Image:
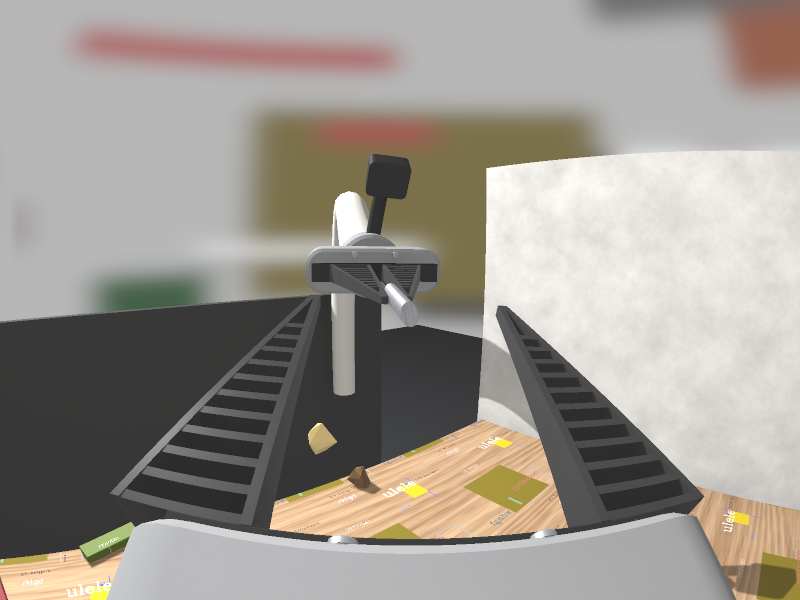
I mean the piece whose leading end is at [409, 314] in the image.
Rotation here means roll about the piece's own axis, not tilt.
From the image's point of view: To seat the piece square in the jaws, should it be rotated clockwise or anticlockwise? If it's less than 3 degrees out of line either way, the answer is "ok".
clockwise

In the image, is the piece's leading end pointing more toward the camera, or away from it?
toward
